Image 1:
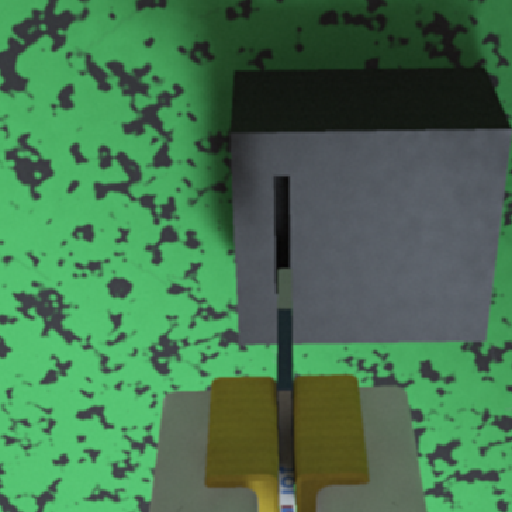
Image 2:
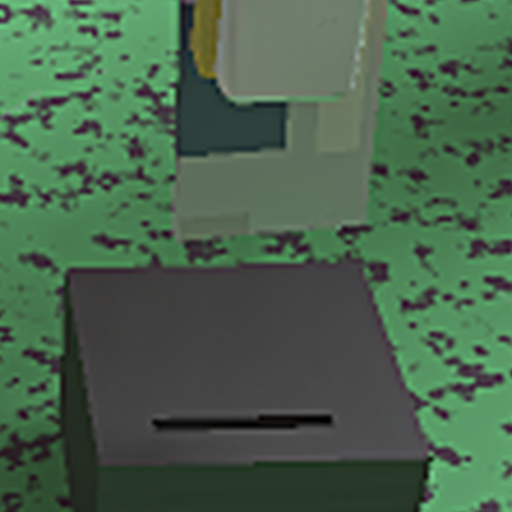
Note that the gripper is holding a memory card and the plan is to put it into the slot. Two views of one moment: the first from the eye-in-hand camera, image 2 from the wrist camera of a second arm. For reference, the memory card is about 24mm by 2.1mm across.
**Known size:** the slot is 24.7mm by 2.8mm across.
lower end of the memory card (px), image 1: (286, 335)
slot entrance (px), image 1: (282, 236)
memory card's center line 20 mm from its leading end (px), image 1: (286, 410)
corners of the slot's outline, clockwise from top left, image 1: (273, 176), (289, 175), (290, 293), (275, 293)
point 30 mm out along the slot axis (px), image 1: (284, 334)
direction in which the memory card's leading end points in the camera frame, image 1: [0.00, -0.51, 0.86]
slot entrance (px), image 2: (243, 422)
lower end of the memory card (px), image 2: (268, 229)
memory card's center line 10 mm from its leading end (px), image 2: (273, 159)
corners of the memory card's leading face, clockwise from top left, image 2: (173, 233), (361, 216), (365, 225), (175, 242)
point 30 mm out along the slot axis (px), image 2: (269, 231)
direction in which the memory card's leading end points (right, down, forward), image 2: [0.06, 0.70, 0.71]
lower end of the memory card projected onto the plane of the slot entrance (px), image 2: (242, 422)
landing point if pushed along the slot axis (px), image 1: (283, 236)

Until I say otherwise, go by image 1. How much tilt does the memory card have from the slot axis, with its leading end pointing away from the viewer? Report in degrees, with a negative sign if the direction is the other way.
4.0

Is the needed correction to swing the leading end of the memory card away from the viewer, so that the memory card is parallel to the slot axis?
no

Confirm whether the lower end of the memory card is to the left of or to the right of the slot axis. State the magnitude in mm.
0.2 mm right

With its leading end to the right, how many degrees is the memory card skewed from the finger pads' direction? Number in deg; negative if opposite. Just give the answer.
0.8

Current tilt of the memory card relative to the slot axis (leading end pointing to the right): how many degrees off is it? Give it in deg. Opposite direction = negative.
0.8
